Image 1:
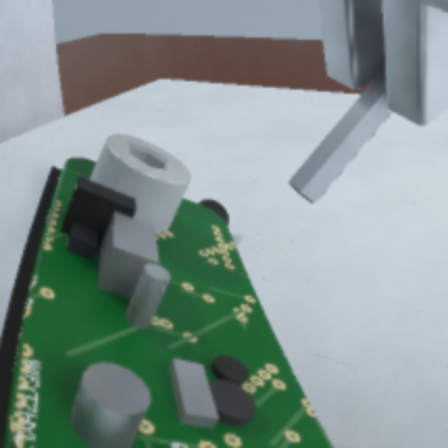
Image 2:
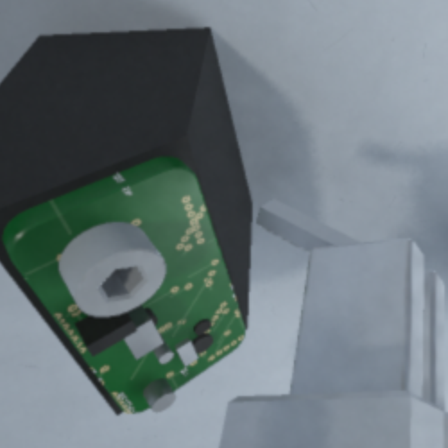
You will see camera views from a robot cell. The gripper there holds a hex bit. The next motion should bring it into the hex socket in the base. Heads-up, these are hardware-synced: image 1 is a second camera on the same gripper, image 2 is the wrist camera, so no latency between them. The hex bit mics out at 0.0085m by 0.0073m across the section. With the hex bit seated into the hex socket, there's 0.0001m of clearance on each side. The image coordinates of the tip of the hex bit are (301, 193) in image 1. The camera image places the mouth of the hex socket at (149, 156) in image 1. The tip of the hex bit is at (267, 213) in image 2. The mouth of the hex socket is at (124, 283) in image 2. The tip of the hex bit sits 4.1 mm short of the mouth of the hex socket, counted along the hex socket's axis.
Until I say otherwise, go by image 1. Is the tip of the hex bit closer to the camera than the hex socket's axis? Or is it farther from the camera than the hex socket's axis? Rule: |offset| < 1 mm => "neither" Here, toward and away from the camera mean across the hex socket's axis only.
Farther

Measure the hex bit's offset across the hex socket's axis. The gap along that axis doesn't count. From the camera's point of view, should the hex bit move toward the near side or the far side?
Toward the near side.

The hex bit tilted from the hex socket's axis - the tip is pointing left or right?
Left

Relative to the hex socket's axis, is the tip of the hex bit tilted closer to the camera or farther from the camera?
Closer

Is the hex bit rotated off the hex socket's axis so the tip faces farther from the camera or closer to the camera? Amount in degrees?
5 degrees closer
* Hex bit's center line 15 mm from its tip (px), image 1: (345, 140)
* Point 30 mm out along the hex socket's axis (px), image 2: (184, 378)
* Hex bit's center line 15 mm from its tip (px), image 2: (312, 236)
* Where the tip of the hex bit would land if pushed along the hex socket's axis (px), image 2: (258, 204)
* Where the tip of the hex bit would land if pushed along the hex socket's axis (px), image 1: (293, 209)
